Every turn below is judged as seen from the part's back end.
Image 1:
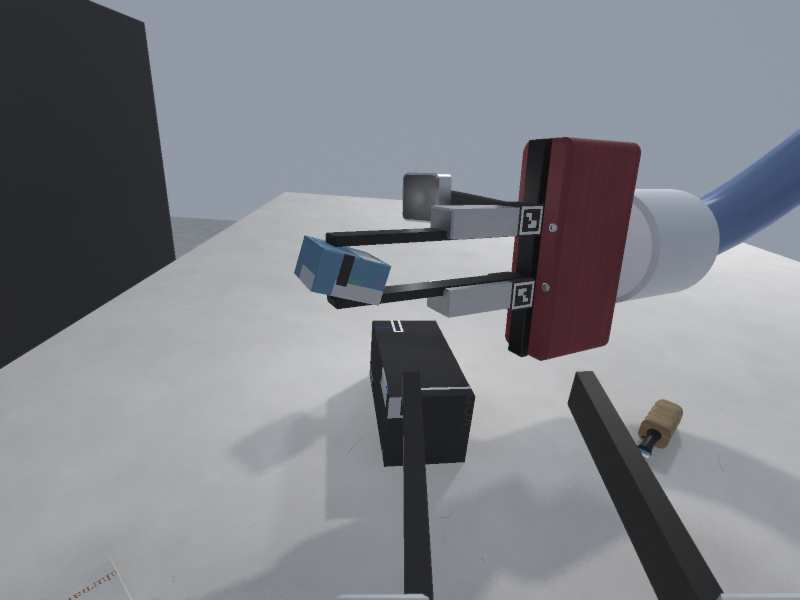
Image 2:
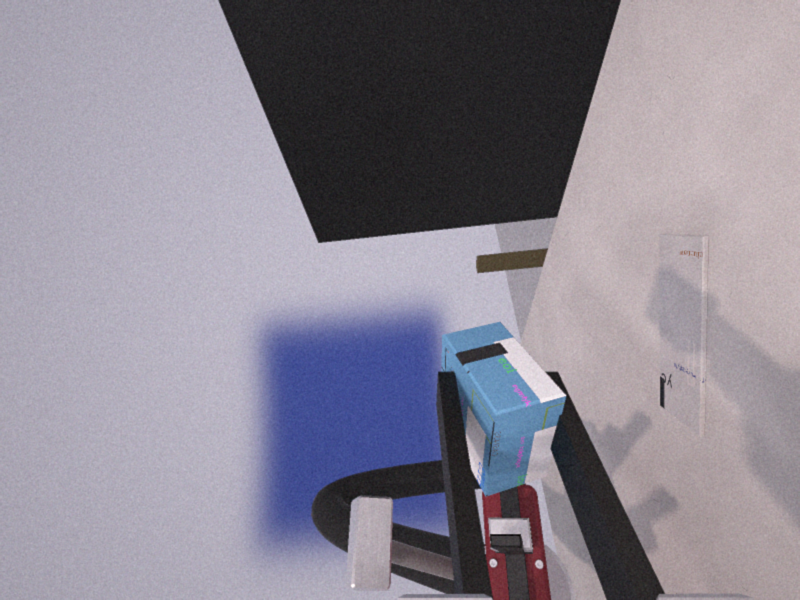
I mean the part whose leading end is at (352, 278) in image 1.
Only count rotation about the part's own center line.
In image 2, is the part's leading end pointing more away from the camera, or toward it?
away
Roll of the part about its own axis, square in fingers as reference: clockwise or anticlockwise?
anticlockwise
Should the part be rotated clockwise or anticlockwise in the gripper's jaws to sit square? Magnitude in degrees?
18° clockwise
